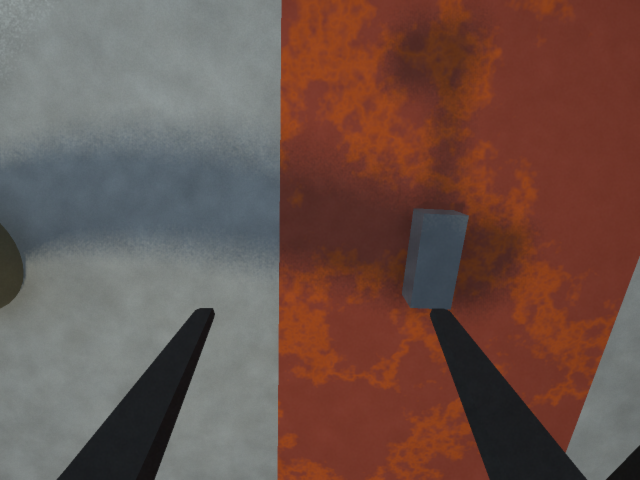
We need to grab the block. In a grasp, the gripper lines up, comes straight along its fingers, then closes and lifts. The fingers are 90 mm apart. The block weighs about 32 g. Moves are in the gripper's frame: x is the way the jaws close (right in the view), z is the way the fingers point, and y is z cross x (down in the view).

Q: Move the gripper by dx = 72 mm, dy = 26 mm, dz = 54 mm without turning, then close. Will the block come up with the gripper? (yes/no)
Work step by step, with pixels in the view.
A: Open fingertips: [365, 271] and [509, 271]
Their height above the table: 25 mm
Way in: clear.
Between the pads: nothing. They close 4 mm short of it.
Answer: no
